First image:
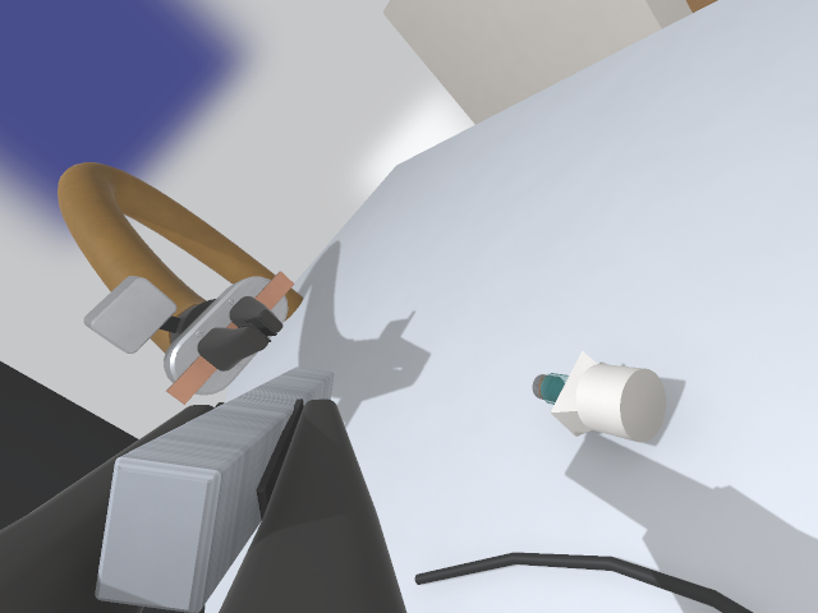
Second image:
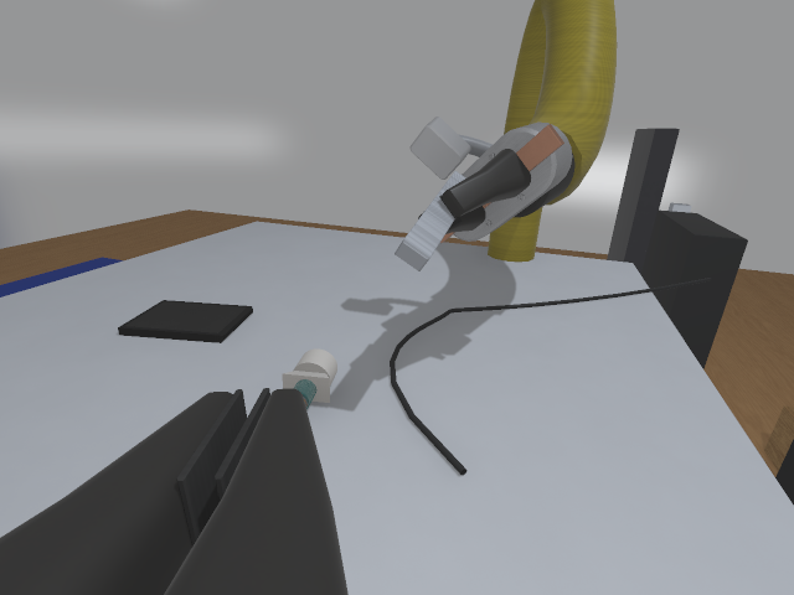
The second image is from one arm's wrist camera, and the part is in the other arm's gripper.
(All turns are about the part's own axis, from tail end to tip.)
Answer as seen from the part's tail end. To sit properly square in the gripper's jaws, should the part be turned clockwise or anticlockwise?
Anticlockwise
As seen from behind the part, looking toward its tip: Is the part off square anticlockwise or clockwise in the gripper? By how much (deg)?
10.7 deg clockwise
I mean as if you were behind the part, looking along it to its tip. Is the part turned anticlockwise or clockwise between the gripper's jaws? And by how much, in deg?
10.7 deg clockwise
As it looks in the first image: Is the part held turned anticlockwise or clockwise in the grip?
Clockwise
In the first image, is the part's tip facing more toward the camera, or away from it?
Away
